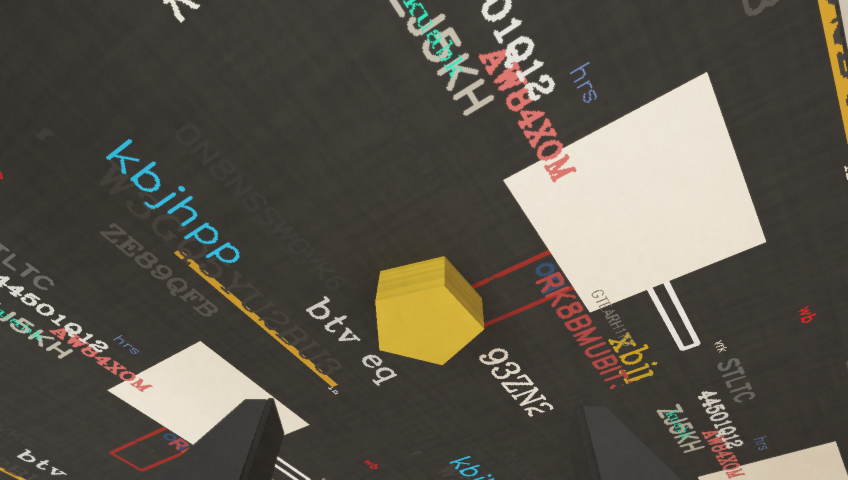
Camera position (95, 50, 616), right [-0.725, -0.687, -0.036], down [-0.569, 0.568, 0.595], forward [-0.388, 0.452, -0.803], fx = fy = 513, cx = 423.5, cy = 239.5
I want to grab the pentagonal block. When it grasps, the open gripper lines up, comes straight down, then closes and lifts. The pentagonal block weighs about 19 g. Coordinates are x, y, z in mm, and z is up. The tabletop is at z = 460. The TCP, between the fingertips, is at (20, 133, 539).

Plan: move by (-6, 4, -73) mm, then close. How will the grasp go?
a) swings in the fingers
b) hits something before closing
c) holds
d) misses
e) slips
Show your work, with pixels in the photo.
Open fingertips: (338, 257) and (533, 259)
Their height above the table: 6 mm
Way in: clear.
The fingers overlap it by 12 mm from their tips.
They meet a corner or a slope.
That's too steep for friction to hold.
Answer: e

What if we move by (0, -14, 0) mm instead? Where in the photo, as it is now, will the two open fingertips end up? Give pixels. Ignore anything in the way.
(312, 390) and (619, 397)

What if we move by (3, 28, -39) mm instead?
(255, 347) and (473, 350)

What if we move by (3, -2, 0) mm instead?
(275, 407) and (570, 413)
